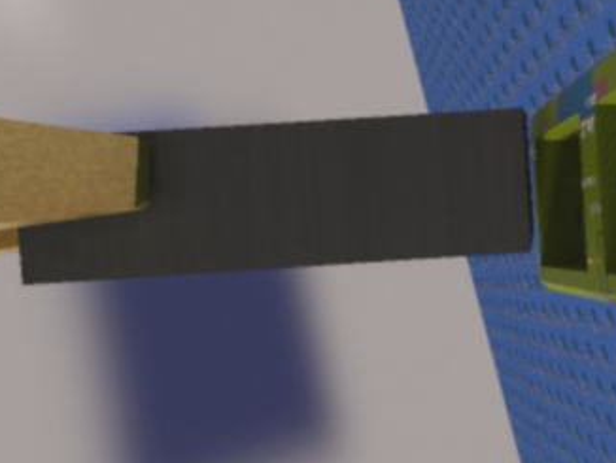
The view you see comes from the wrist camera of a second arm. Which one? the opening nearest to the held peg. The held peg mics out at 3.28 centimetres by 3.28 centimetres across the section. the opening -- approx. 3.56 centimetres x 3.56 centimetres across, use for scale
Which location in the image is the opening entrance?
(557, 197)
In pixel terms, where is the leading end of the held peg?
(528, 175)
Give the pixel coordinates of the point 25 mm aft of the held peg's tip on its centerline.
(429, 182)
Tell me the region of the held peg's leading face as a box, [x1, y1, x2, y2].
[521, 107, 534, 252]
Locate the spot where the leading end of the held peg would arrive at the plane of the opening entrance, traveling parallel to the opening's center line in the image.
(553, 175)
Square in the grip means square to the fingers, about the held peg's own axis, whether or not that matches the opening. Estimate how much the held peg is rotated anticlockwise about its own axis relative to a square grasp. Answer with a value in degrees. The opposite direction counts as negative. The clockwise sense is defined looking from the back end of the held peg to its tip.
-10
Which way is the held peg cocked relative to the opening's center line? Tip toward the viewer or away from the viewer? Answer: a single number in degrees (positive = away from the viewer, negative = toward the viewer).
-18
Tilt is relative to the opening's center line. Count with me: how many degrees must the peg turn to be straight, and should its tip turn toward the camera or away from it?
18 degrees, away from the camera.
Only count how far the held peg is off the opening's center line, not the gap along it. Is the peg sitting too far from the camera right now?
Yes
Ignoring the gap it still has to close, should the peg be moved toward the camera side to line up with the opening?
Yes
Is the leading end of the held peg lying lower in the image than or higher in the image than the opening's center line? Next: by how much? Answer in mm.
5.5 mm higher
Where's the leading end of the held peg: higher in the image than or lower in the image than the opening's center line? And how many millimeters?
5.5 mm higher
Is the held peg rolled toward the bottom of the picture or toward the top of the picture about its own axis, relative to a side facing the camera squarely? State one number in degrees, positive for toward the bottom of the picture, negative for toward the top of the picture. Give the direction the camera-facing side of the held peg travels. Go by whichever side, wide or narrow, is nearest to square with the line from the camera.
3
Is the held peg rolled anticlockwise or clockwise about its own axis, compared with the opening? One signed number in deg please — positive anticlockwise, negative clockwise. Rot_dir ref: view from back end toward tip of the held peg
-9
